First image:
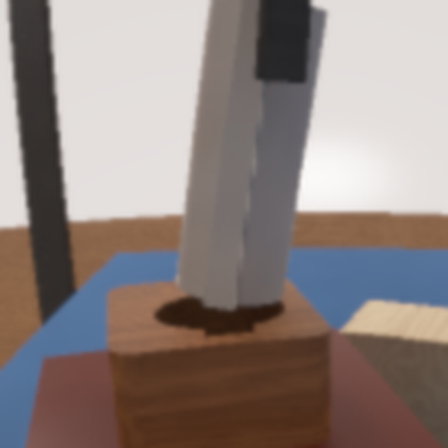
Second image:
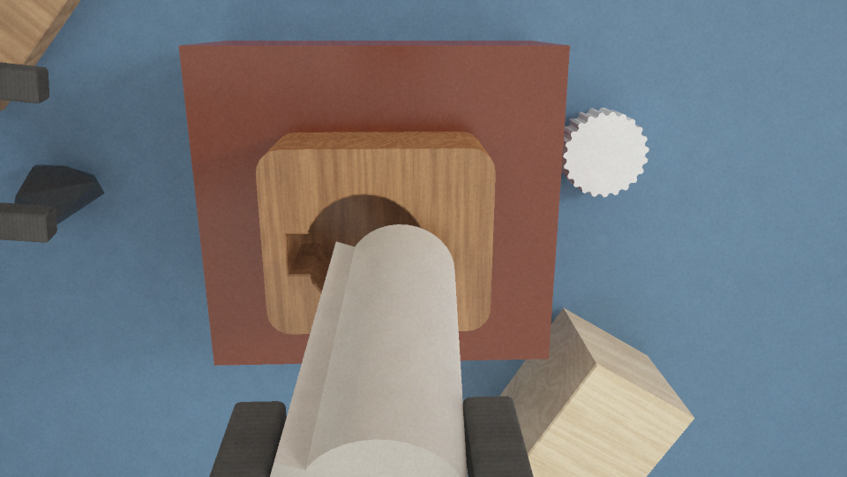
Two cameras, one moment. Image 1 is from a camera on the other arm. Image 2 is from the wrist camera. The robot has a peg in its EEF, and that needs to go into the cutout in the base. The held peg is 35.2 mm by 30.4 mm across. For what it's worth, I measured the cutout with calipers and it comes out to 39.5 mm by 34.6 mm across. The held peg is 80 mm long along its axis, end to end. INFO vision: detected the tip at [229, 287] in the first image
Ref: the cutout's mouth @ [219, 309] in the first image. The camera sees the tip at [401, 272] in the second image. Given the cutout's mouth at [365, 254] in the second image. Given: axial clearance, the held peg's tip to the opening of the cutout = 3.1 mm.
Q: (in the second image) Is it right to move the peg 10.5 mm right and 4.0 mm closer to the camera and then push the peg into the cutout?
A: Not yet. That move goes the wrong way. Swing the peg's rear end 2° right and 9° closer to the camera, pivoting on its tip. Turn it 17° counterclockwise, as seen from its rear end. Move the peg 10.5 mm left and 4.0 mm closer to the camera. Then guide it straight in.
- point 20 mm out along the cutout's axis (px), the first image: [215, 237]
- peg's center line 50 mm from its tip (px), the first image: [253, 112]
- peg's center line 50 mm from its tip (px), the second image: [391, 389]
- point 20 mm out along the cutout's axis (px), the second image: [361, 280]
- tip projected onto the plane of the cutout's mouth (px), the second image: [401, 268]
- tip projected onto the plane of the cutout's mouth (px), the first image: [230, 298]

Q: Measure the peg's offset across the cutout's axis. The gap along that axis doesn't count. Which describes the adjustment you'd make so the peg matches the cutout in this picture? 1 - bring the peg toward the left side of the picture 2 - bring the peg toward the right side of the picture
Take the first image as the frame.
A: 1

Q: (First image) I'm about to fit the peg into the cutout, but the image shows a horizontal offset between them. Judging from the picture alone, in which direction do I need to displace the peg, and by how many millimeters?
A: Left, 3.2 mm.
